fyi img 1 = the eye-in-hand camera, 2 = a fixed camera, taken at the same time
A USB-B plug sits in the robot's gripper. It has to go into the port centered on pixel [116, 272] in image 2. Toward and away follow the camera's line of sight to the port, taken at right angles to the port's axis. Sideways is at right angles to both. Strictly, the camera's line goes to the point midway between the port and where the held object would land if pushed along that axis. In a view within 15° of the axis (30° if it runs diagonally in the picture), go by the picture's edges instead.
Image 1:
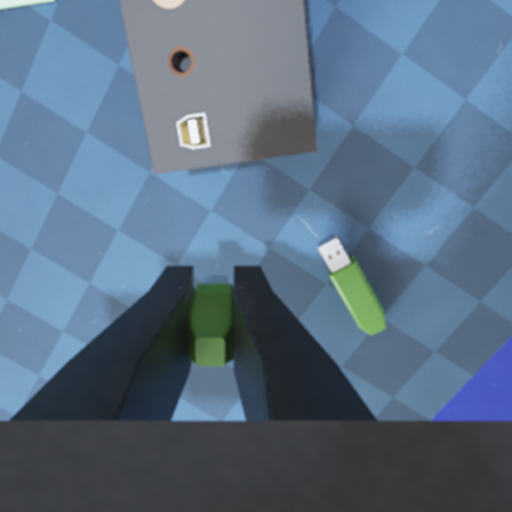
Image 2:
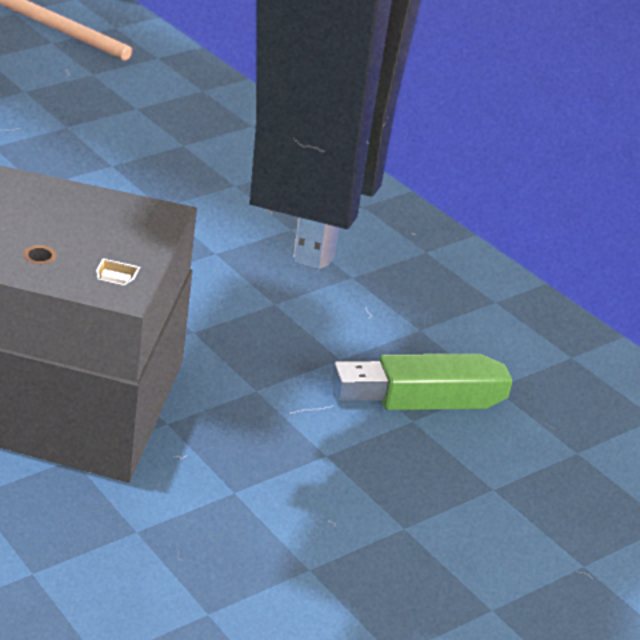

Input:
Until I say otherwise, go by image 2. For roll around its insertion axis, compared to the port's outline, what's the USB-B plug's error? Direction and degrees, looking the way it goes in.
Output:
Clockwise 8.4°
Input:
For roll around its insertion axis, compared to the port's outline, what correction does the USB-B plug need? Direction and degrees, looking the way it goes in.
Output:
Counterclockwise 8.4°
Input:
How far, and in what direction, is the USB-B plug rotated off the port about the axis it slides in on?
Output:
8.4 degrees clockwise
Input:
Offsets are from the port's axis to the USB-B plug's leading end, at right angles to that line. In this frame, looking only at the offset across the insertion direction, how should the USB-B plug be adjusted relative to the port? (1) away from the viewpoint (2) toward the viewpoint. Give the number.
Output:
1
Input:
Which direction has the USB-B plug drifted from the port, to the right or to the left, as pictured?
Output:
It has drifted to the right.
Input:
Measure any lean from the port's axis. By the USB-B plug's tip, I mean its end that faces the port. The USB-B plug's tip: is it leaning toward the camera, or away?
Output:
toward
